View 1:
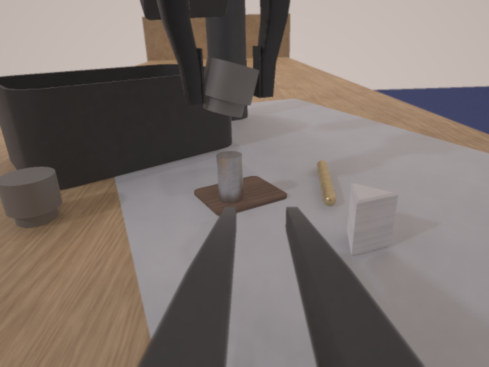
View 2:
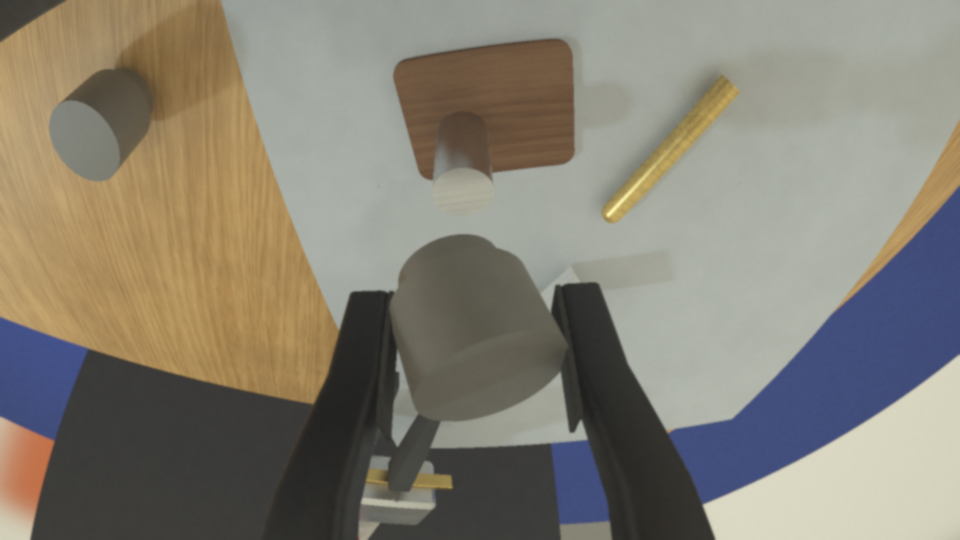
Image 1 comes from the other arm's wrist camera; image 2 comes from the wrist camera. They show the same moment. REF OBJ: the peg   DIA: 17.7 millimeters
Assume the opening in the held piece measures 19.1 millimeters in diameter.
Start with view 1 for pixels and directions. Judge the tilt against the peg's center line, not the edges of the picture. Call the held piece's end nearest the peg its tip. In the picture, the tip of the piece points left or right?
left
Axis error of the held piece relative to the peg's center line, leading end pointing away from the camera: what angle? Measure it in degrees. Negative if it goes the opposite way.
-6
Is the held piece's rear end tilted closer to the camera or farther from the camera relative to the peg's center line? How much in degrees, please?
farther, 6°
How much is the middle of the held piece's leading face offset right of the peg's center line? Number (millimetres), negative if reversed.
-3.1
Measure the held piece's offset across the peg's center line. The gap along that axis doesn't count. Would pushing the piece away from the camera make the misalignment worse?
No
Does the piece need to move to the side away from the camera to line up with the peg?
Yes
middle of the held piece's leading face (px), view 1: (222, 112)
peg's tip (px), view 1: (229, 154)
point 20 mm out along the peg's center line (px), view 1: (227, 126)
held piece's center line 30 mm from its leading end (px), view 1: (233, 65)
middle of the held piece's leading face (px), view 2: (449, 273)
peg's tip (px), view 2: (463, 192)
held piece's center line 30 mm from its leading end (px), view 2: (492, 378)
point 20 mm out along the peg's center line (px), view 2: (464, 242)
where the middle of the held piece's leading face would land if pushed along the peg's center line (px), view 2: (450, 195)
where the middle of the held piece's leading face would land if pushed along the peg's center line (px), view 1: (224, 155)
